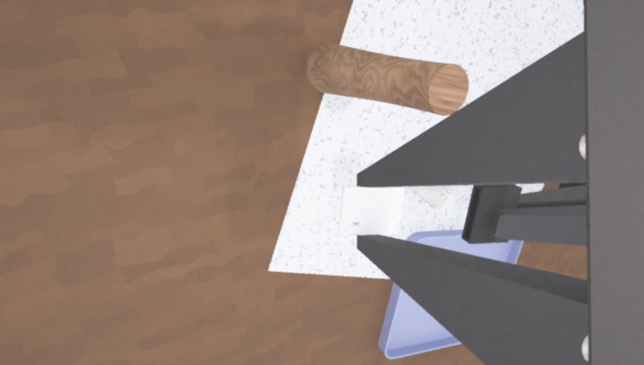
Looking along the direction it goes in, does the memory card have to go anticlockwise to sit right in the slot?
No
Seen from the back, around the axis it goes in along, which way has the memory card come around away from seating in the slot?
Counterclockwise
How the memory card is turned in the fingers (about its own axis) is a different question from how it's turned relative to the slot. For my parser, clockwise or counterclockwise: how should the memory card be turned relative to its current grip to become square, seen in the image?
counterclockwise
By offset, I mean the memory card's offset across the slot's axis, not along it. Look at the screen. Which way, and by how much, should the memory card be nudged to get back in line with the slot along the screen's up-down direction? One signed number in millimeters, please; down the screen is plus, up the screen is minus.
+2.1 mm
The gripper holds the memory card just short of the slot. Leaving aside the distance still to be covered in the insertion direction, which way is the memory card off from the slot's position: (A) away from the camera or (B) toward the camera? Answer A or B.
A
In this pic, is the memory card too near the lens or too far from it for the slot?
Too far
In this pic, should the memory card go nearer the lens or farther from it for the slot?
Nearer
